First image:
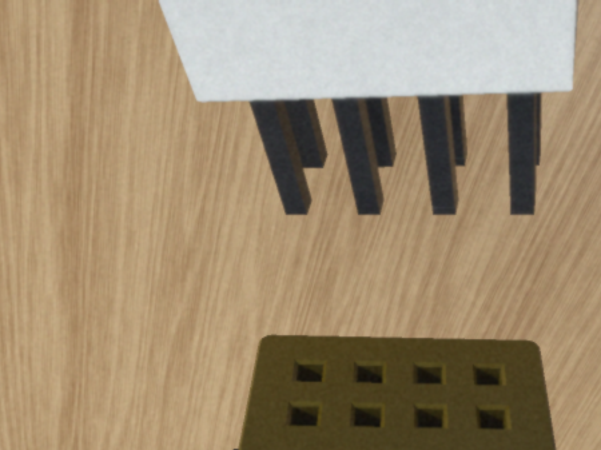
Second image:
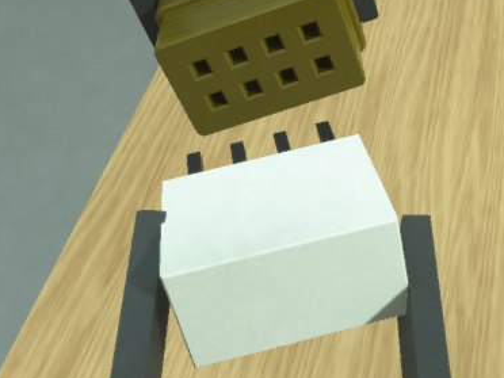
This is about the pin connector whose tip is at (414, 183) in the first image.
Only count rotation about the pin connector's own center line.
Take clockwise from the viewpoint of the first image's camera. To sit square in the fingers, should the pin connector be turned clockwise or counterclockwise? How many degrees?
13 deg clockwise
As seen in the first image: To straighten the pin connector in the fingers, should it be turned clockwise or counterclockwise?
clockwise
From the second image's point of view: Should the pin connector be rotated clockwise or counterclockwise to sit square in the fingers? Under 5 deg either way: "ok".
clockwise
